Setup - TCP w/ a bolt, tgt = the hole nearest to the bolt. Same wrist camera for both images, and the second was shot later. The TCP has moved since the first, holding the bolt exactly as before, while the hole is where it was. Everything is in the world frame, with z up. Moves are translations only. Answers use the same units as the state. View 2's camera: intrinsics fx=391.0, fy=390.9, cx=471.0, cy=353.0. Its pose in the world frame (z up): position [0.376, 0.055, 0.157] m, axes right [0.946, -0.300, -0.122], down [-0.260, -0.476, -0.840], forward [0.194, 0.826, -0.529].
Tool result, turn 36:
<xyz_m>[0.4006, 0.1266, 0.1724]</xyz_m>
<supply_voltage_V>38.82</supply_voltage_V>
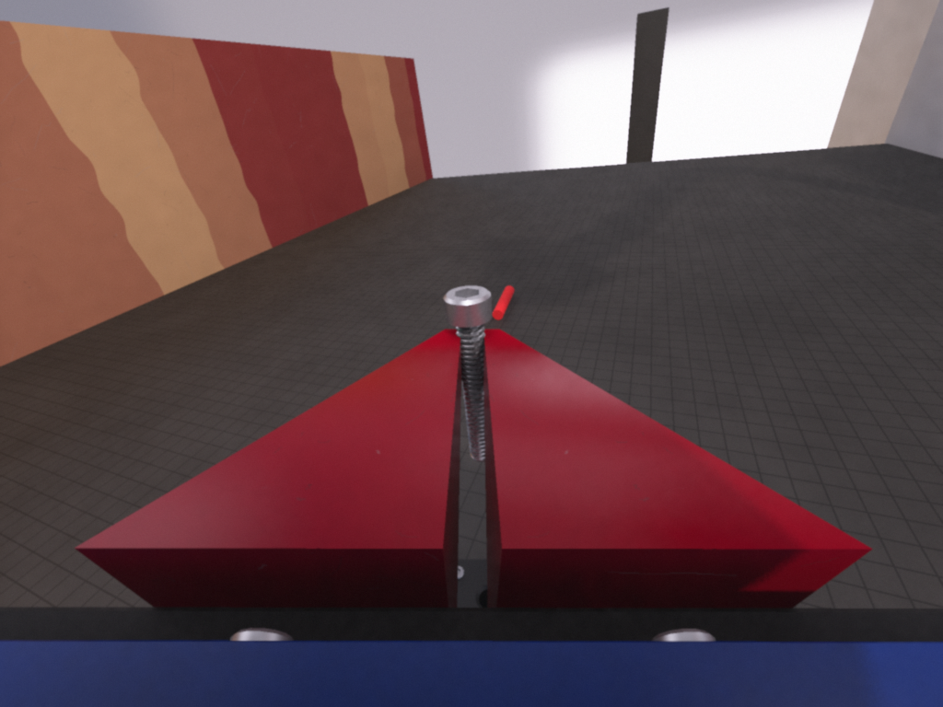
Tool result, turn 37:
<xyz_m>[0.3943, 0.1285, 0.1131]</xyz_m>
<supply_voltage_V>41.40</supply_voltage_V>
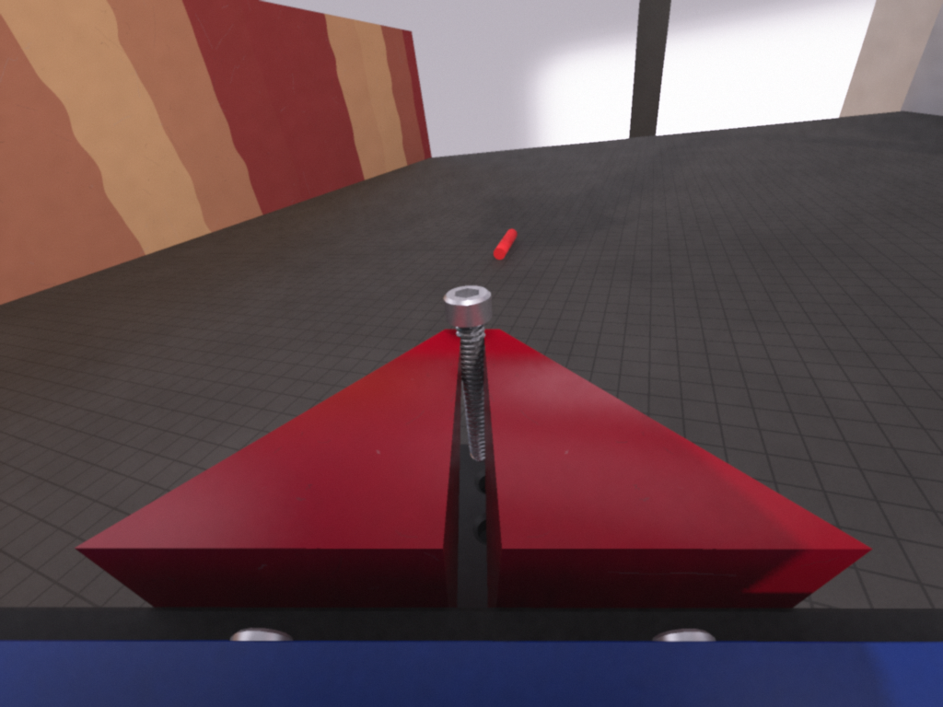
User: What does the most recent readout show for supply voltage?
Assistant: 41.40 V
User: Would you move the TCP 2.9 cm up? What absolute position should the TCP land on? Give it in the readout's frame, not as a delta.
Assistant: [0.3943, 0.1285, 0.1421]
